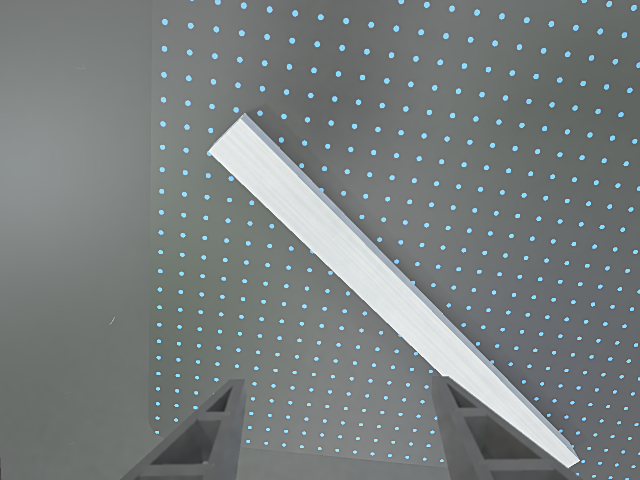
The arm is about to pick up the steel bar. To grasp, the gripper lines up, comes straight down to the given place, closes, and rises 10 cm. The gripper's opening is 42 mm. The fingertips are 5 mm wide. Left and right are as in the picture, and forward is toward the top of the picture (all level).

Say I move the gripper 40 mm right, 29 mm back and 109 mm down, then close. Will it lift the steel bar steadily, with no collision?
No.
